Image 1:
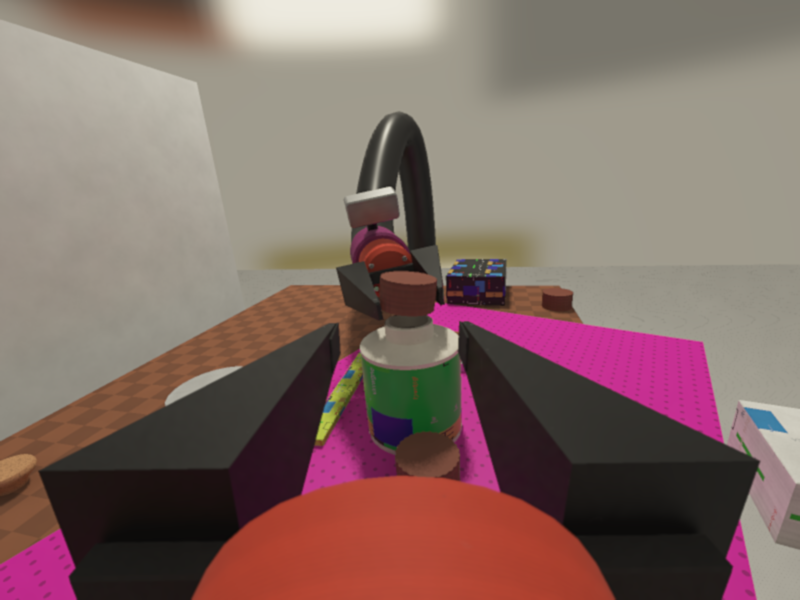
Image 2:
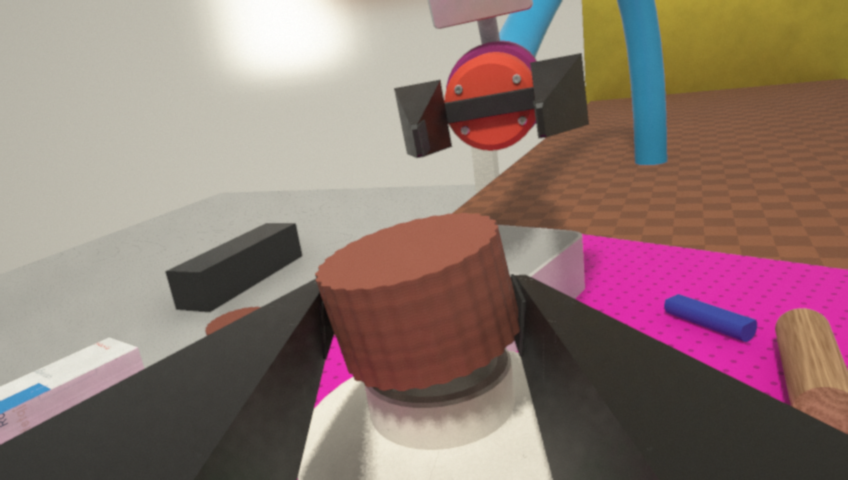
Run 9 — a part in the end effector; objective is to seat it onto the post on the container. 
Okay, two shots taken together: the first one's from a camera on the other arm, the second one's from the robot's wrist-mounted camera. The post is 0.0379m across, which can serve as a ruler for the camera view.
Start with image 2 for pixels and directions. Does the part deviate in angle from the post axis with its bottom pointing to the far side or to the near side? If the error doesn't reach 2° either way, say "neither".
neither
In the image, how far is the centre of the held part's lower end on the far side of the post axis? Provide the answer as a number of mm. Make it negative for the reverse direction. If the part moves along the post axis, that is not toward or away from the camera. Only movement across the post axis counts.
-4.7
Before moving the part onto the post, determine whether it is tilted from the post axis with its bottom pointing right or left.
Right
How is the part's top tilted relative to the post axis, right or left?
Left
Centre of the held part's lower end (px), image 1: [406, 307]
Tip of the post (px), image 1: [408, 320]
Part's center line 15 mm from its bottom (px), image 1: [407, 288]
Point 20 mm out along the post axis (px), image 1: [407, 296]
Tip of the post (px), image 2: [436, 361]
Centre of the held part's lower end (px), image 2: [432, 337]
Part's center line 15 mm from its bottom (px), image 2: [416, 282]
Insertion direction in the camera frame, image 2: [0.13, 0.95, 0.30]
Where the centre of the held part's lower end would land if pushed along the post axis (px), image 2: [437, 371]
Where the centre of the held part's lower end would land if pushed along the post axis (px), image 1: [407, 318]
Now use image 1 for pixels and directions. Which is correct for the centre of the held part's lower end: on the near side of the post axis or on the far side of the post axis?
Far side
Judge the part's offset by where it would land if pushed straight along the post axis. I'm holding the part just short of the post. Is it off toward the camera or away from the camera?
It's off away from the camera.
